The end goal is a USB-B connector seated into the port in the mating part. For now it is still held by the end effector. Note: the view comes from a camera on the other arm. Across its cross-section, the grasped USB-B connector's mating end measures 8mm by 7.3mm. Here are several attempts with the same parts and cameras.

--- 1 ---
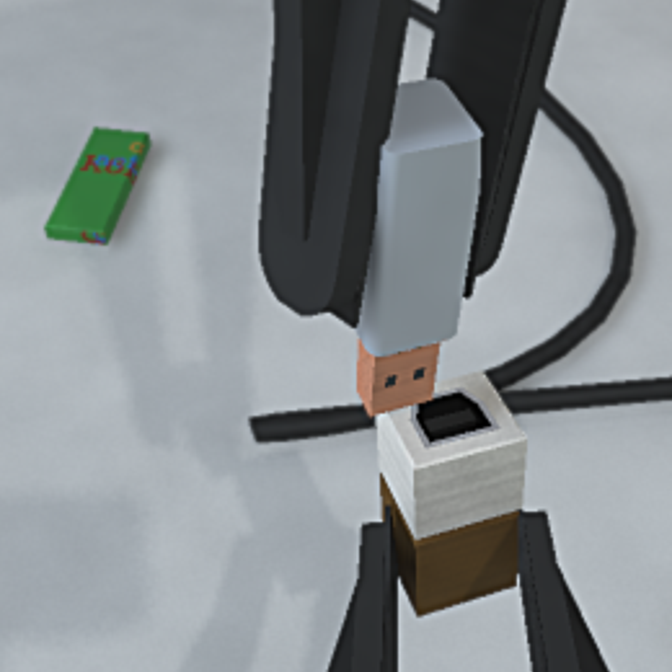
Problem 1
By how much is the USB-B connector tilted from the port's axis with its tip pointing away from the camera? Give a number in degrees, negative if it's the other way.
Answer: +8.1
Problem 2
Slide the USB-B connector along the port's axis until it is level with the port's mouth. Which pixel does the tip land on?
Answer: (391,431)
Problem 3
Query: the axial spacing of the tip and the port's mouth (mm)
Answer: 7.1

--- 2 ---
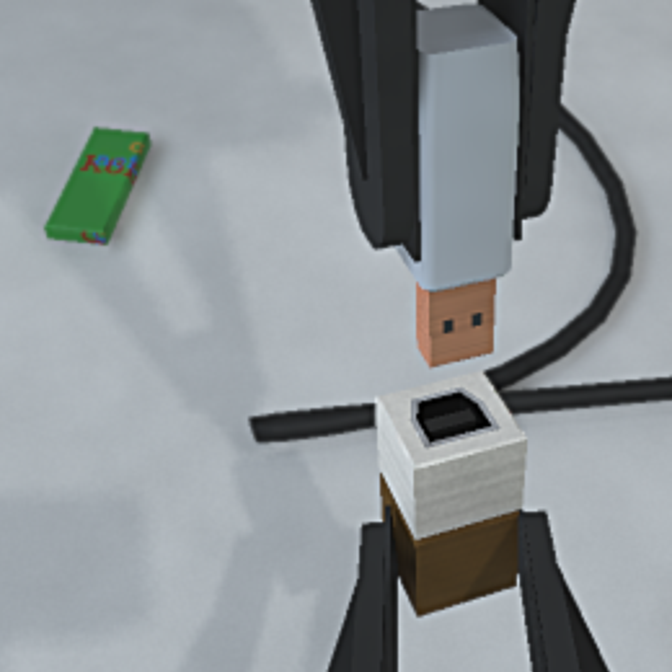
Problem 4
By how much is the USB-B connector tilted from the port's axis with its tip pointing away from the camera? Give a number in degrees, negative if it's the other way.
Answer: 0.0
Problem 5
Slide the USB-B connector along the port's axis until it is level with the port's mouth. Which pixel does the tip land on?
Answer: (449,415)
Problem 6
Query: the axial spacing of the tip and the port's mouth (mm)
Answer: 11.4

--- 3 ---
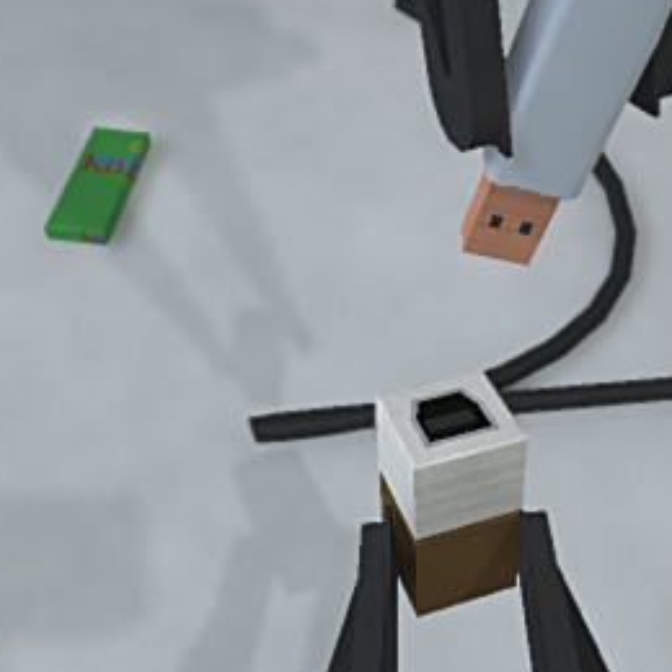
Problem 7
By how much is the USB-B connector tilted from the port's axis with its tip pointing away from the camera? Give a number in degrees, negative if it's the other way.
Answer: +10.5
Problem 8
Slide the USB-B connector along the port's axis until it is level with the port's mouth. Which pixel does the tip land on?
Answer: (488,382)
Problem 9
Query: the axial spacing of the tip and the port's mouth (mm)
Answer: 22.1

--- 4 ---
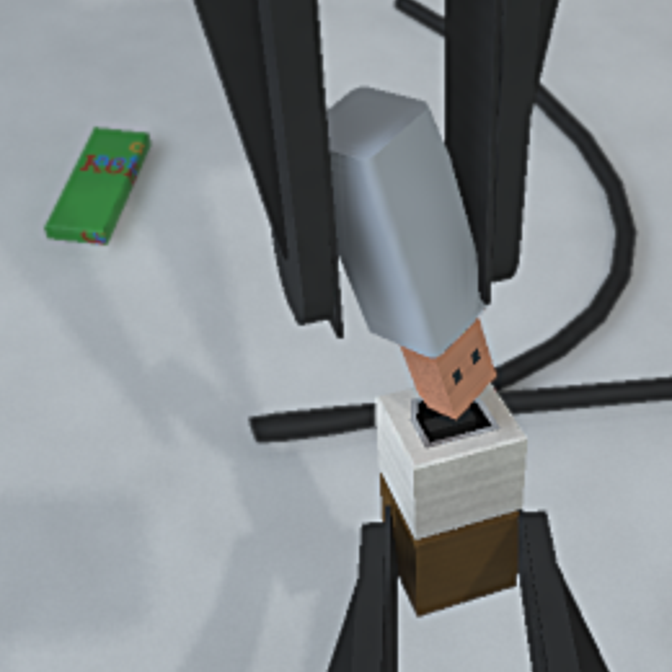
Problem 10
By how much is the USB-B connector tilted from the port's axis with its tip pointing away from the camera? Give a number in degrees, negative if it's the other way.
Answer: +5.9
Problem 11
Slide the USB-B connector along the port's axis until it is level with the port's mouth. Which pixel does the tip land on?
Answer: (453,423)
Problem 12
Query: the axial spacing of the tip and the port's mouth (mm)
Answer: 5.6

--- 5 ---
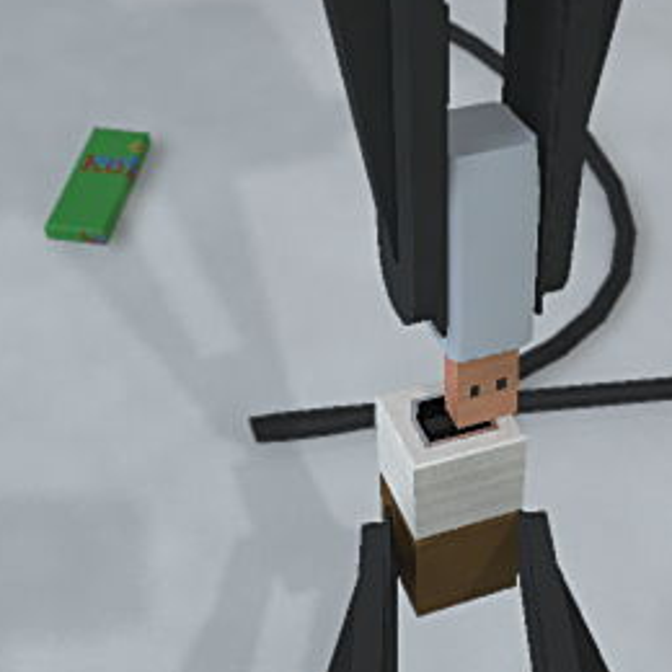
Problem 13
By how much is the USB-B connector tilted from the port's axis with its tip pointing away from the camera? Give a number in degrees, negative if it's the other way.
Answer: +0.1
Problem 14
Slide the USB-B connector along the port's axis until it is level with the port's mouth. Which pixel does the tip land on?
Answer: (476,405)
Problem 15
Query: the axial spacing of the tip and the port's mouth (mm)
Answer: 0.2

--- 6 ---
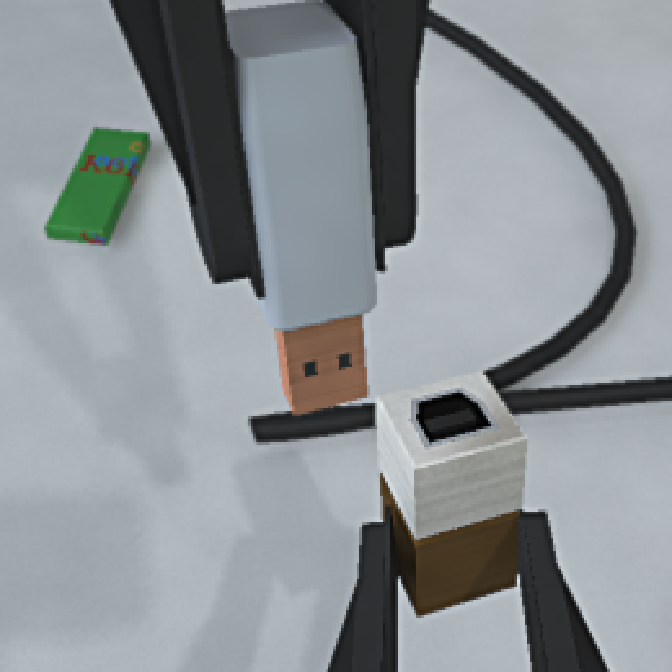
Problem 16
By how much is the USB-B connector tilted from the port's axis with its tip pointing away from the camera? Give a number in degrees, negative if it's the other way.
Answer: -0.4
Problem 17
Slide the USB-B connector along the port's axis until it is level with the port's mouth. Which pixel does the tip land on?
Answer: (332,499)
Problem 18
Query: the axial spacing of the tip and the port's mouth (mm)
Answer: 17.1

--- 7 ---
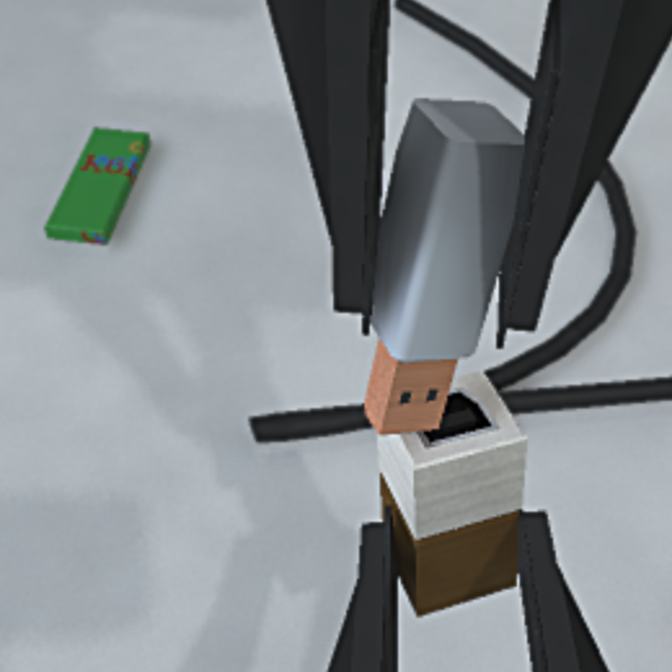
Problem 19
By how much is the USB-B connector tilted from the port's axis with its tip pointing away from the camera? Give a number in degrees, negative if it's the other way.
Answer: -5.0
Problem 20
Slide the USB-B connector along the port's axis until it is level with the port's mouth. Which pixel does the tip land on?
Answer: (397,432)
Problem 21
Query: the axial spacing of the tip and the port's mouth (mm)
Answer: 2.9

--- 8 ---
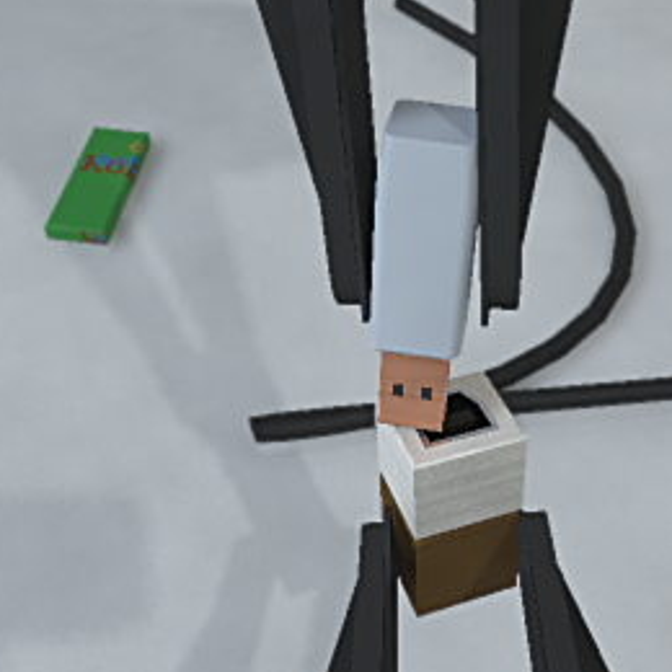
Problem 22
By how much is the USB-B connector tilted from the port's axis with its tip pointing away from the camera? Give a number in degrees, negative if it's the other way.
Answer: -4.0
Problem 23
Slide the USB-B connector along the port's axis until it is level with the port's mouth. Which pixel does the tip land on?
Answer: (413,414)
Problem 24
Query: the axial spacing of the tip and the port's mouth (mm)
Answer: 0.6
